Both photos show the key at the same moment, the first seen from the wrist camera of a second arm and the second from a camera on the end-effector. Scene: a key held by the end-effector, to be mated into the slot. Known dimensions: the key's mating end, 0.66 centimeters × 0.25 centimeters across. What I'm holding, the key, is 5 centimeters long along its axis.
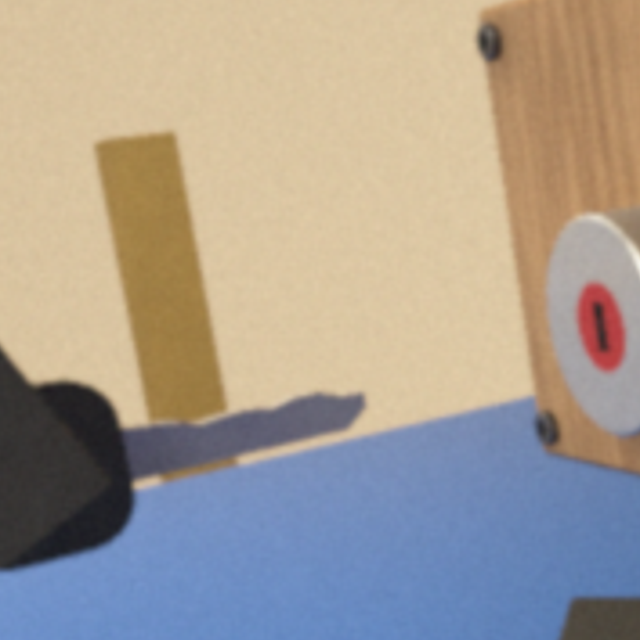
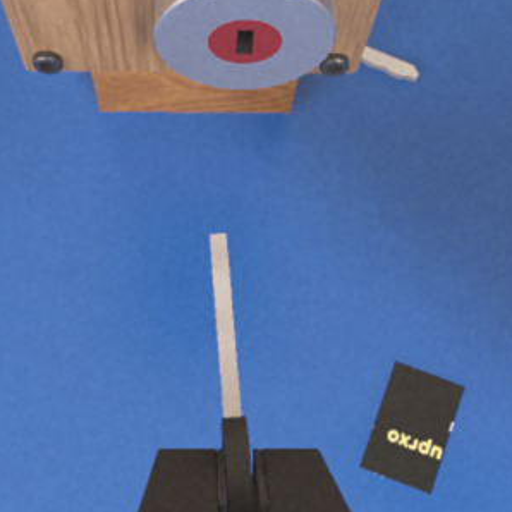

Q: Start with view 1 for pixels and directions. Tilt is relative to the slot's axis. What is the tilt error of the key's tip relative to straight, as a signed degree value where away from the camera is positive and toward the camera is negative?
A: +4°

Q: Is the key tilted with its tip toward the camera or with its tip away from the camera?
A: It's tilted 4° with its tip away from the camera.

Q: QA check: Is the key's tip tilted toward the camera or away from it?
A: The tip is tilted 4° away from the camera.

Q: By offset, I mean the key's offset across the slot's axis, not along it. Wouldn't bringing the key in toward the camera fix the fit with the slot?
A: Yes

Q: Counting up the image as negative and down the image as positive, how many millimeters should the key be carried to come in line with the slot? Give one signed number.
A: -2.6 mm
